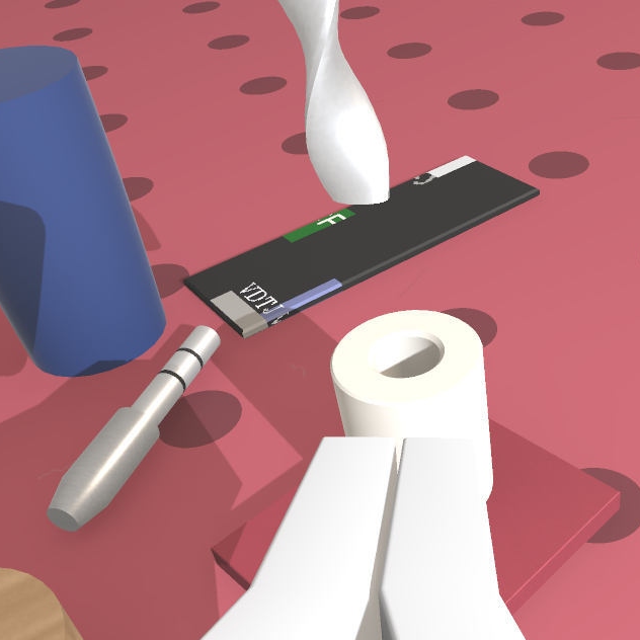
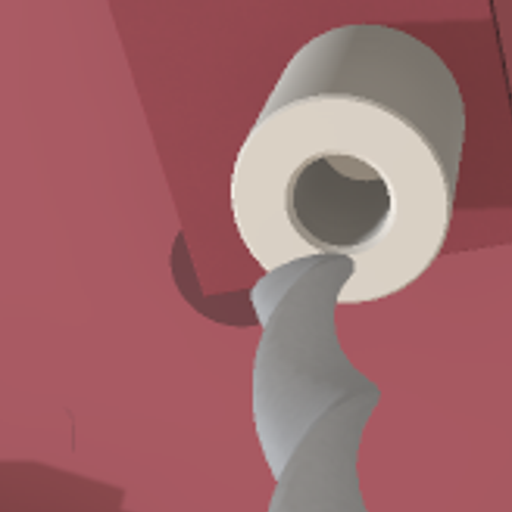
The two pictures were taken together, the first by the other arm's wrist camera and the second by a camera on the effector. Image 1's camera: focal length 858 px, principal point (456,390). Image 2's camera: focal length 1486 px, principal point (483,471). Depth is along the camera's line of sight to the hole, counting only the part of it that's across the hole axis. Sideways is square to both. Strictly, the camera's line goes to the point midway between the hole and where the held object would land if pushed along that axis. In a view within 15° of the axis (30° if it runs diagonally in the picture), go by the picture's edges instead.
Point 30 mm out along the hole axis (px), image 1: (378,174)
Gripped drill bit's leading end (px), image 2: (303,280)
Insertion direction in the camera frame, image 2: [0.04, -0.52, 0.86]
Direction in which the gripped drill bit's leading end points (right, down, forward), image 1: [0.19, 0.84, 0.51]
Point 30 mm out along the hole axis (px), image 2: (299,322)
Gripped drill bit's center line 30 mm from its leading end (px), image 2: (322,445)
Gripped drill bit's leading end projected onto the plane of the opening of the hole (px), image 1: (388,361)
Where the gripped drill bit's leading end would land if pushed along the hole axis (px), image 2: (340,176)

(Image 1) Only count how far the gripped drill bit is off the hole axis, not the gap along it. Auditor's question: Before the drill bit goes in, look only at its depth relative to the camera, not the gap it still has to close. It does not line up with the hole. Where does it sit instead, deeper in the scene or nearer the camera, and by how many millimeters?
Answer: Nearer the camera, 1.2 mm

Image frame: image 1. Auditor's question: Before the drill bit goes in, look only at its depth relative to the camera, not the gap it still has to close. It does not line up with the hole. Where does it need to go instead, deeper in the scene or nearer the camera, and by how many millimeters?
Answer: Deeper in the scene, 1.2 mm
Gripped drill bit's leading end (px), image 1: (359,198)

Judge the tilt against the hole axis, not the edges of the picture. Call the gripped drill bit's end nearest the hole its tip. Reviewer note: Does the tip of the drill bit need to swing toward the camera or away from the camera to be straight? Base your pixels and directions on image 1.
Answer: The tip needs to swing 10° away from the camera.
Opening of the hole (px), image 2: (340,203)

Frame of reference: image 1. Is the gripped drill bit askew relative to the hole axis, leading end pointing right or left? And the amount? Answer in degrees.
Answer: Right, 5 degrees

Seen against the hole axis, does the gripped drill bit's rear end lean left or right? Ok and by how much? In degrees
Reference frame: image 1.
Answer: Left, 5 degrees

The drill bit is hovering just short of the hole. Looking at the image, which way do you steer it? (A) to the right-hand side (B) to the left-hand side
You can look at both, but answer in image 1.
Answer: A
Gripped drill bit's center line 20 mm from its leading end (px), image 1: (319,39)
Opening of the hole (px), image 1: (406,353)
